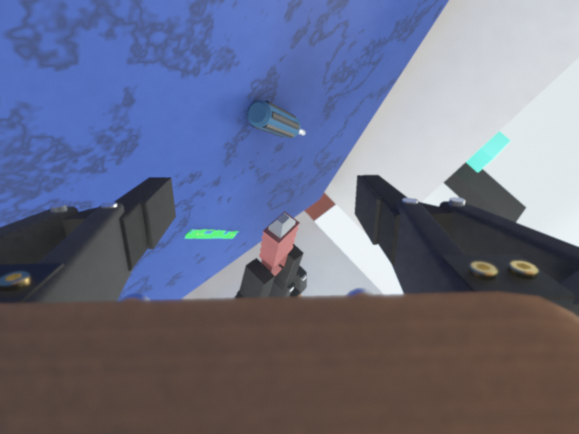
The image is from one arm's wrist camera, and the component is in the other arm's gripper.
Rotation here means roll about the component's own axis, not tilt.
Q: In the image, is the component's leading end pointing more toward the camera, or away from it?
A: toward

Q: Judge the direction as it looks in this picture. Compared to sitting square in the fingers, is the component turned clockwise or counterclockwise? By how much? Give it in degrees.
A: counterclockwise, 6 degrees

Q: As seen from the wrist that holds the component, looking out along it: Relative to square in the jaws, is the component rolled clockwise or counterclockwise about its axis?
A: clockwise

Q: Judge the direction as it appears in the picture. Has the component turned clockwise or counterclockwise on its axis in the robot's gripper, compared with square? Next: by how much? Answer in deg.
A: counterclockwise, 6 degrees
